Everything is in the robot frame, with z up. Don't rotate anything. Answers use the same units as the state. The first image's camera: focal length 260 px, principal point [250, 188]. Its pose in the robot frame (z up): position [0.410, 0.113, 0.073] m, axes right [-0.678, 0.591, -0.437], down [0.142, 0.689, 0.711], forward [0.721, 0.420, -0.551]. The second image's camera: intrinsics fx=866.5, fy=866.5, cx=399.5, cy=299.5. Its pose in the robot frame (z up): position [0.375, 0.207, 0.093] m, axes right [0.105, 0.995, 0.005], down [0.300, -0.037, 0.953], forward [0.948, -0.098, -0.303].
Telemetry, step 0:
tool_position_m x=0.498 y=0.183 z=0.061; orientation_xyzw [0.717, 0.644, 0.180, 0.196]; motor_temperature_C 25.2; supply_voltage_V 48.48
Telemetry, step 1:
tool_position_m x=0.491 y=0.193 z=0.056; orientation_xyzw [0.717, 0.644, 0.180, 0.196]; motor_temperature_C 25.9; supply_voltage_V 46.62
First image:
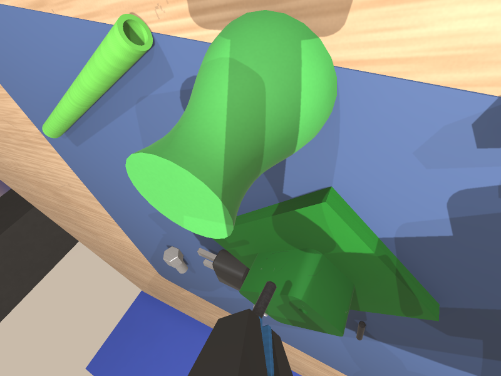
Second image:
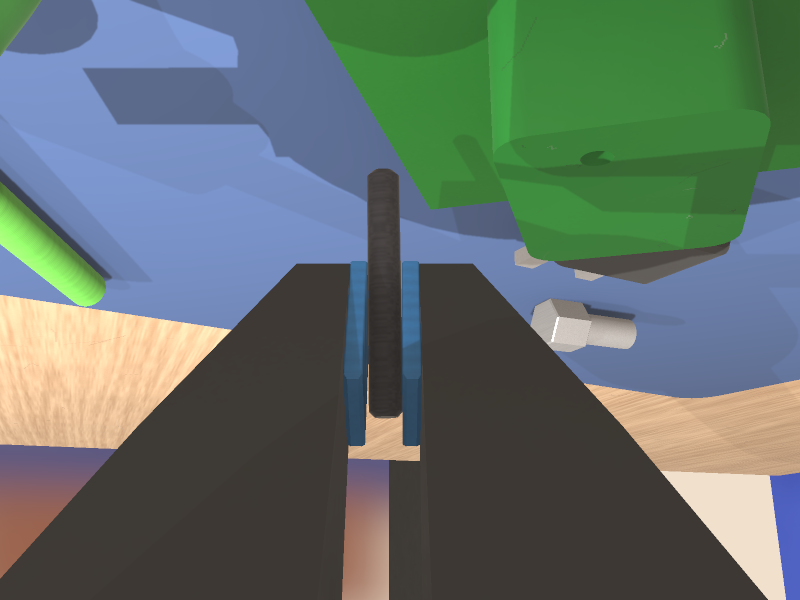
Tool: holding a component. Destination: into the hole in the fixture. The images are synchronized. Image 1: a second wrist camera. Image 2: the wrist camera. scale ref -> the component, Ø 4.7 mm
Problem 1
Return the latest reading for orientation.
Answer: [0.717, 0.644, 0.180, 0.196]
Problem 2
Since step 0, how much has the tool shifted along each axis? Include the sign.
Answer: x=-0.007 y=0.010 z=-0.005
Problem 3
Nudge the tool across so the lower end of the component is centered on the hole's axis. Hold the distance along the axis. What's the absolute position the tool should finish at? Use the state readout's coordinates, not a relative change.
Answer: x=0.496 y=0.224 z=0.056
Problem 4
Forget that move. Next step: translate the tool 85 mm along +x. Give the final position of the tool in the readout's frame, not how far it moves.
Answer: x=0.576 y=0.193 z=0.056
